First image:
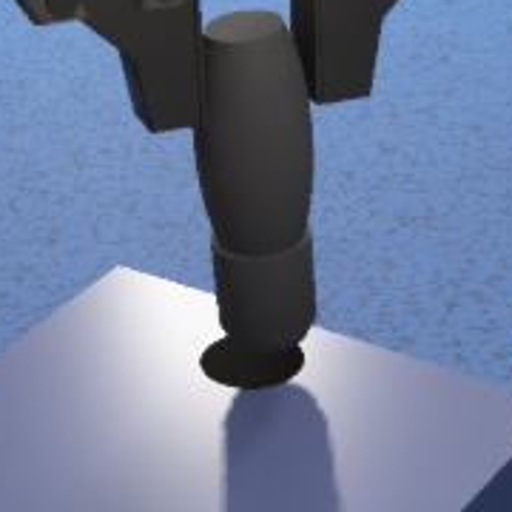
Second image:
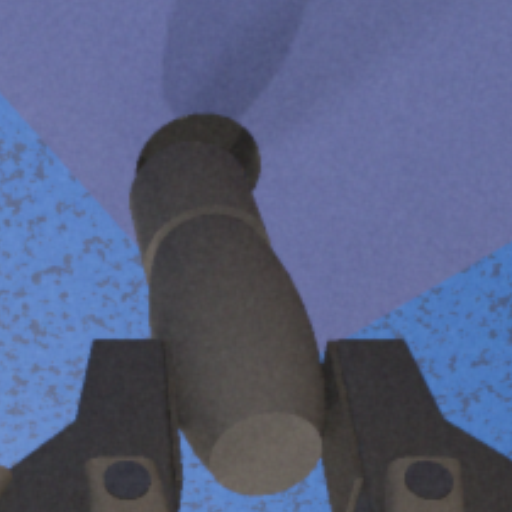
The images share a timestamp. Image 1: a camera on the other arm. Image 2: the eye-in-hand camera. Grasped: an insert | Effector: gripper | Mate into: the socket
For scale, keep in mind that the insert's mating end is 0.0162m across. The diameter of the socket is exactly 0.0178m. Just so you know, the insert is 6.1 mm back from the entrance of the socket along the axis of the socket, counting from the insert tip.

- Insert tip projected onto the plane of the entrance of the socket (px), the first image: (269, 360)
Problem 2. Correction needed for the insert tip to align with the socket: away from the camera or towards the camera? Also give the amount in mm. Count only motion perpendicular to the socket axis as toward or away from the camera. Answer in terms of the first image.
1 mm away
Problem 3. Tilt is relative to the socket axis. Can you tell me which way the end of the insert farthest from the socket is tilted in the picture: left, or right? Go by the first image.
Left
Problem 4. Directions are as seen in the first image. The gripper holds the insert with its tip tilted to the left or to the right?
The tip is tilted to the right.
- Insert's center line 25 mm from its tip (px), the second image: (216, 289)
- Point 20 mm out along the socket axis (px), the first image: (248, 259)
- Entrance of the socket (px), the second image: (198, 170)
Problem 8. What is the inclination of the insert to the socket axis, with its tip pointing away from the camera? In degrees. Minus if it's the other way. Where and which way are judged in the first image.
0.6
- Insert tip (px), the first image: (268, 331)
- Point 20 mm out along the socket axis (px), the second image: (216, 248)
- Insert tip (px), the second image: (184, 184)
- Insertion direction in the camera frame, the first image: [0.15, 0.82, 0.56]
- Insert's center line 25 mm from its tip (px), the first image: (257, 201)
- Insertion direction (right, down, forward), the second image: [-0.03, -0.66, 0.75]
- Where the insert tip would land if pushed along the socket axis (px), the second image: (180, 162)
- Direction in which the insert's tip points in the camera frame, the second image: [-0.08, -0.66, 0.75]
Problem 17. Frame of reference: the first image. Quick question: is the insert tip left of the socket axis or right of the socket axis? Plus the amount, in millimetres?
3 mm right
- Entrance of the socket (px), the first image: (251, 359)
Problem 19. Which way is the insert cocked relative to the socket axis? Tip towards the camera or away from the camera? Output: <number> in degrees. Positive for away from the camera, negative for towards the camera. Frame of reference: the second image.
-0.7
